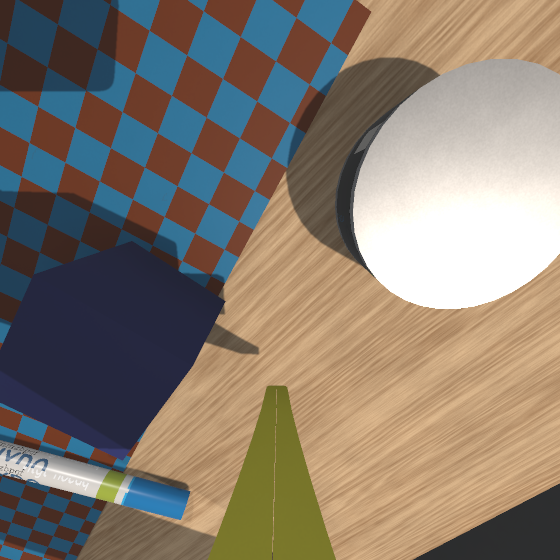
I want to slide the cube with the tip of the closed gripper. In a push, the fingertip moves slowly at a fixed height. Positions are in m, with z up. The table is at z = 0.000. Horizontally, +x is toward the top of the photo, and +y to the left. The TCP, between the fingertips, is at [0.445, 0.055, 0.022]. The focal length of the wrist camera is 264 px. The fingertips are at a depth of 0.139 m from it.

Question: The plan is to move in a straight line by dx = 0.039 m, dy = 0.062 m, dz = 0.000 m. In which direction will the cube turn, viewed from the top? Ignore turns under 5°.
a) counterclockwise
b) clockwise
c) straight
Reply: a
